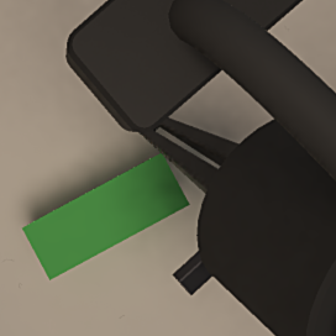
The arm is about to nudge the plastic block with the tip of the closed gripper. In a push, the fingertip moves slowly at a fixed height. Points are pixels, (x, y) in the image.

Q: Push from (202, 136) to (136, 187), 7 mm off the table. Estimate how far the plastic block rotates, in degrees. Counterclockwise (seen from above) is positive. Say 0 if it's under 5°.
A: 0
